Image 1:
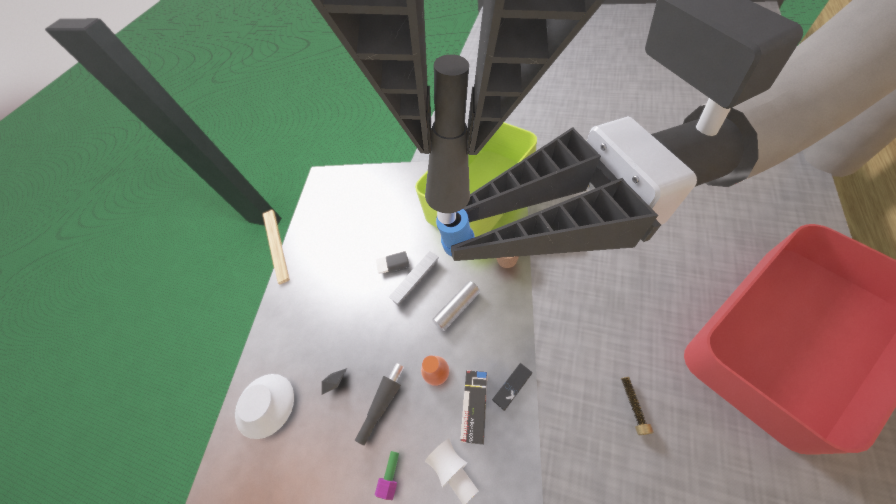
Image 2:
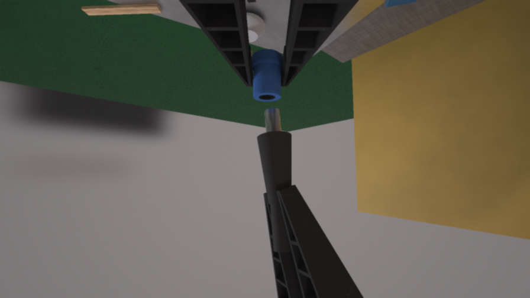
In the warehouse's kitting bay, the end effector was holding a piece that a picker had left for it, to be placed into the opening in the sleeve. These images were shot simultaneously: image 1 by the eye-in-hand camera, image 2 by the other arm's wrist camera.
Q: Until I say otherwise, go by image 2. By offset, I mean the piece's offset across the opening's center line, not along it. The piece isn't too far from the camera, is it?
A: Yes, it is.
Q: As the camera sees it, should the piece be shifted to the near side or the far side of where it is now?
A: the near side
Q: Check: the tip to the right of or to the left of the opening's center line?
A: right
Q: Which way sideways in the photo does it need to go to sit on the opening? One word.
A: left
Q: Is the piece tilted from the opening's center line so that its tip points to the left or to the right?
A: left
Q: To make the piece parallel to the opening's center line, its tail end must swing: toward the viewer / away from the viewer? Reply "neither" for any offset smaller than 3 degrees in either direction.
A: away
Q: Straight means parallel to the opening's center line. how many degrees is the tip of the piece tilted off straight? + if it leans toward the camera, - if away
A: -11°
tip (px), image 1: (446, 216)
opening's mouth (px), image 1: (451, 219)
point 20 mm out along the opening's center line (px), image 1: (445, 198)
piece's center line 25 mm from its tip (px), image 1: (447, 188)
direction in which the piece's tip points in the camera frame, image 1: [-0.02, 0.50, 0.86]
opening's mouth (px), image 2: (267, 97)
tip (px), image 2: (271, 110)
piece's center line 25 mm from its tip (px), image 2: (274, 144)
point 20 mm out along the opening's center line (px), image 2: (267, 125)
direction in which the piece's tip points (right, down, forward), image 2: [-0.07, -0.97, 0.25]
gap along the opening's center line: 9 mm
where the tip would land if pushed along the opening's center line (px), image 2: (271, 98)
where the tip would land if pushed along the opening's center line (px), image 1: (449, 225)
